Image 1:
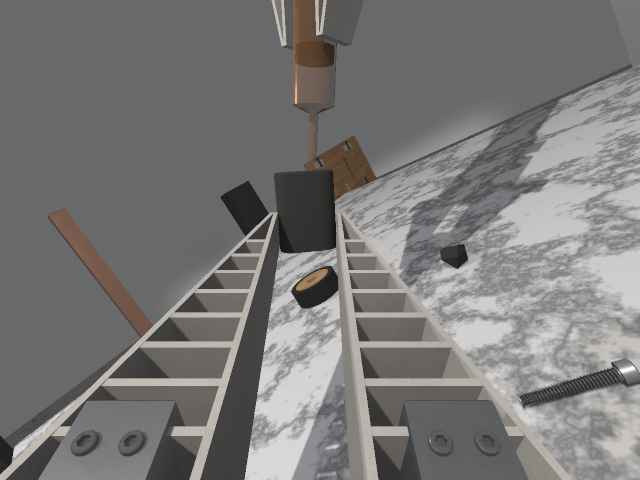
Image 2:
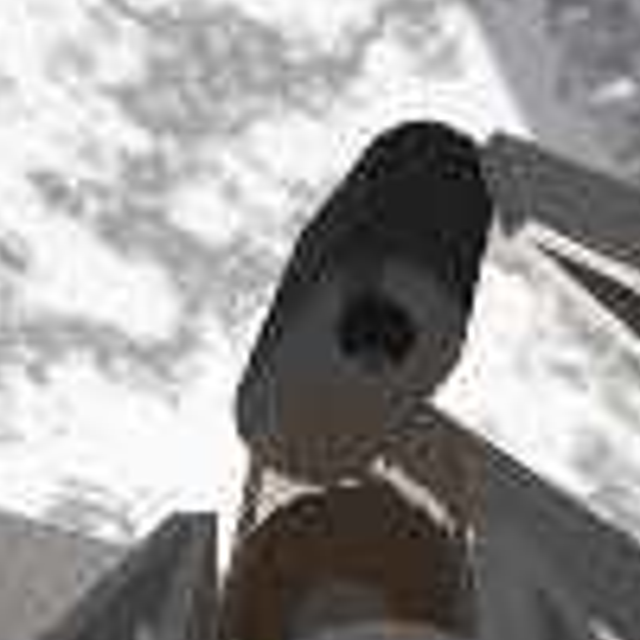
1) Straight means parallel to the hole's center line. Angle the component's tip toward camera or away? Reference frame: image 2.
toward

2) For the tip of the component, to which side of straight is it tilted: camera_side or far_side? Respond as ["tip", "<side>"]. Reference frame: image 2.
["tip", "far_side"]

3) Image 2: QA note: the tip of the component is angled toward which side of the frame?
Left

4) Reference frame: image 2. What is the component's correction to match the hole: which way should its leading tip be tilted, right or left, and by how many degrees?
Right, 4 degrees

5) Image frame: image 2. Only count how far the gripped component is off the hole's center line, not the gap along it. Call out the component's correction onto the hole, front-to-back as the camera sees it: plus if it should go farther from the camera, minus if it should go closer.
-1.4 mm
